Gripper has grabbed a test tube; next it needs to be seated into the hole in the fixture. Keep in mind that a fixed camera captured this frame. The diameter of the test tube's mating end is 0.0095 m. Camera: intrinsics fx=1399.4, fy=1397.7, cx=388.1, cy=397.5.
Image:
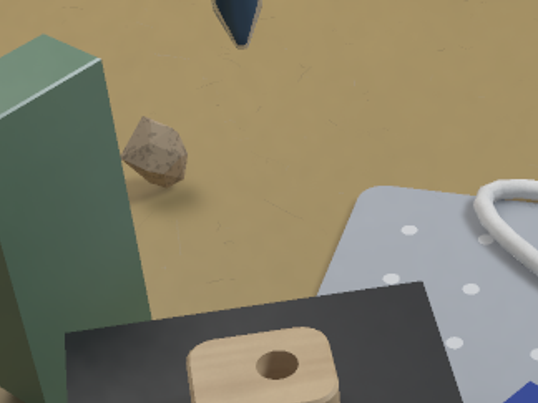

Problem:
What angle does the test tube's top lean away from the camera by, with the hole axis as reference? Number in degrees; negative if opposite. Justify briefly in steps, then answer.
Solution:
If it were straight, the test tube would be seen about 60° from end-on
It's seen about 62° from end-on
Its top leans 62 - 60 = 2° further from the camera, so its tip points nearer to the camera
Answer: 2
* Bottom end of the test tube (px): (242, 46)
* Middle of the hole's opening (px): (277, 364)
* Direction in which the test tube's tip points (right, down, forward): [0.03, 0.74, 0.67]

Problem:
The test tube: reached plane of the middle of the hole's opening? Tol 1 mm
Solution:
No
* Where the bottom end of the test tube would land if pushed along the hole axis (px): (278, 364)
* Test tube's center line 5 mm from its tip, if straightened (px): (239, 23)
